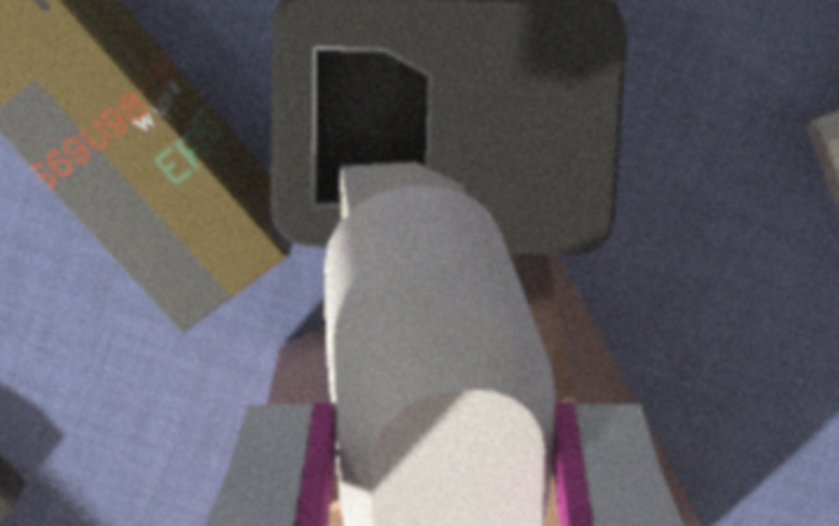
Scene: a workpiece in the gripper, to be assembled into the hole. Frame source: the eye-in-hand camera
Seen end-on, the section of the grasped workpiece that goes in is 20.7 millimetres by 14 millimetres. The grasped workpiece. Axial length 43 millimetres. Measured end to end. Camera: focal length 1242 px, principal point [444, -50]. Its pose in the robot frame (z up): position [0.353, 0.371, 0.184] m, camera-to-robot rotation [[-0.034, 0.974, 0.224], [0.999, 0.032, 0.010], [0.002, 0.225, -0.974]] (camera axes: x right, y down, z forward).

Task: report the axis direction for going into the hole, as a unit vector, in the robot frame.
[0.00, 0.00, -1.00]
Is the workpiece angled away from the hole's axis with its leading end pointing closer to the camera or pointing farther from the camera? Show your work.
Leading end at [402, 244]
30 mm back along its center line: [437, 402]
If it were straight, that would be at [393, 391]
The difference has a component of 9.5 px farther from the camera
At about 9.62 px/mm, that's 9.5 / 9.62 = 1.0 mm
Its rear end leans asin(1.0 / 30) = 2° that way, so its leading end points closer to the camera
Final answer: Closer
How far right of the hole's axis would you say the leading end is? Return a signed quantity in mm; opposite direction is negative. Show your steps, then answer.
Leading end at [402, 244], hole at [371, 129]
Gap along the axis ≈ 18.1 mm
Pushed straight in, it lands at [407, 181]
Its miss has a component of 40.8 px right
Scale that way ≈ 7.7 px/mm
Offset = 40.8 / 7.7 = 5.3 mm
Final answer: 5.3
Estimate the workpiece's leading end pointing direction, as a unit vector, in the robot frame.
[-0.04, -0.14, -0.99]
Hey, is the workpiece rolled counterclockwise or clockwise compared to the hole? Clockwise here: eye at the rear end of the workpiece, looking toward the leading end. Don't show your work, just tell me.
Counterclockwise
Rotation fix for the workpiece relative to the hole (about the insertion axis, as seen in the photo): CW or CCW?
CW
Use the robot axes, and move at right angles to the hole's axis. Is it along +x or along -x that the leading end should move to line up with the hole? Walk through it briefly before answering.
Move right ≈ -5.3 mm, along [0.07, 1.00, 0.00]
Move farther from the camera ≈ -6.7 mm, along [1.00, -0.07, 0.00]
x: -5.3 × 0.07 + -6.7 × 1.0 = -7.1 mm
Final answer: -x
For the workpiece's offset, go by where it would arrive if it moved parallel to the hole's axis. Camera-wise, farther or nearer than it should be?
Farther
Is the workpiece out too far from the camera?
Yes
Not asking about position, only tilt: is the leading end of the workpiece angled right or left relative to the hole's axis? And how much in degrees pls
Left, 8°
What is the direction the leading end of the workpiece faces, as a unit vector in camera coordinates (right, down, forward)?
[-0.14, -0.27, 0.95]
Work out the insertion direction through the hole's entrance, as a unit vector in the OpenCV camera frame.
[0.00, -0.22, 0.97]
